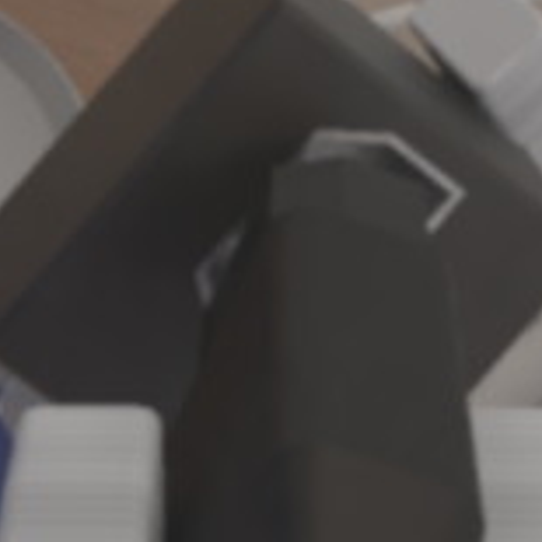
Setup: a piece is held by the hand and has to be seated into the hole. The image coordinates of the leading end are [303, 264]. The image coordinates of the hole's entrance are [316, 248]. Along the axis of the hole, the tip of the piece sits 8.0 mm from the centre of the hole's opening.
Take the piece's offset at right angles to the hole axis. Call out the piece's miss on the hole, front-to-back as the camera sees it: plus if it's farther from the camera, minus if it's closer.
-2.8 mm
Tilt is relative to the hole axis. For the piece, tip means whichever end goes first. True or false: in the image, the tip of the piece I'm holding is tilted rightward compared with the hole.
True
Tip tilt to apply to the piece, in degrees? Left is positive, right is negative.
+10°
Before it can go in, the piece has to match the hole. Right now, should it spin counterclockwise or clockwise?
clockwise
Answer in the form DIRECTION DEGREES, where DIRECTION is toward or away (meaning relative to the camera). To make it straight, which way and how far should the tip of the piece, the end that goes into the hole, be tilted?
away 7
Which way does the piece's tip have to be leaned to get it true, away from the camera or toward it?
Away
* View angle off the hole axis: 26°
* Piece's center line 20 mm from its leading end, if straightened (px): [339, 374]
